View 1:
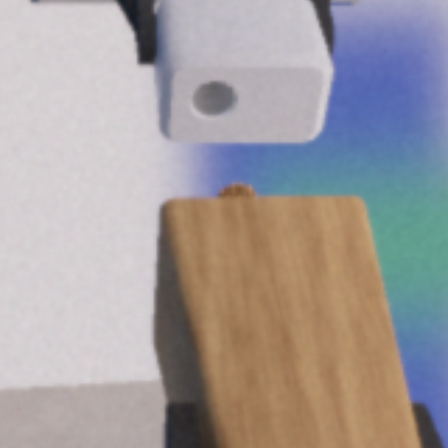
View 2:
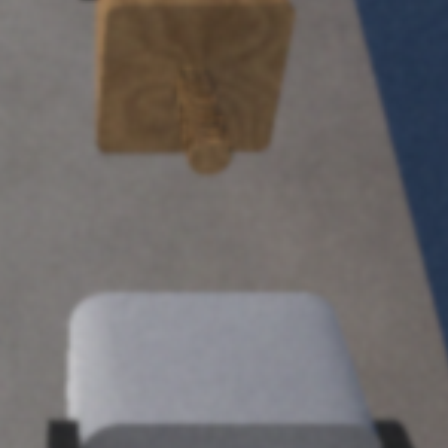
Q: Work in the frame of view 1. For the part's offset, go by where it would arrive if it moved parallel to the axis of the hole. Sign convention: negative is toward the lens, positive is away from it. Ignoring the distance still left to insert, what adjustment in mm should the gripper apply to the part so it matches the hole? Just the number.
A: 4.0
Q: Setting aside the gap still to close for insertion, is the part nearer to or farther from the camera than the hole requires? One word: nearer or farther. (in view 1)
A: nearer
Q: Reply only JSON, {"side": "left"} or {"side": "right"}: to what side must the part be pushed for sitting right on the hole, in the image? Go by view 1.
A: {"side": "left"}
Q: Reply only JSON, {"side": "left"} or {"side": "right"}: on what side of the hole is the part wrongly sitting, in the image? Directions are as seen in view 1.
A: {"side": "right"}
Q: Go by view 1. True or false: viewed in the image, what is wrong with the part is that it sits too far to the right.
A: True
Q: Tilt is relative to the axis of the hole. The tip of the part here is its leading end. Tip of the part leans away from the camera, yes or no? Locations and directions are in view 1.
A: Yes
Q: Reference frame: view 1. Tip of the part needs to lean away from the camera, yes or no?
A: No
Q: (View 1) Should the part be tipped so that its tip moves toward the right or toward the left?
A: Its tip should move toward the right.
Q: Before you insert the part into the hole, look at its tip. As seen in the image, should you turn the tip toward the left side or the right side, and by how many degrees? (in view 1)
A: The right side, 2 degrees
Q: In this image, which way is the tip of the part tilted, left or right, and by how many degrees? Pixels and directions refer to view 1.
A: Left, 2 degrees
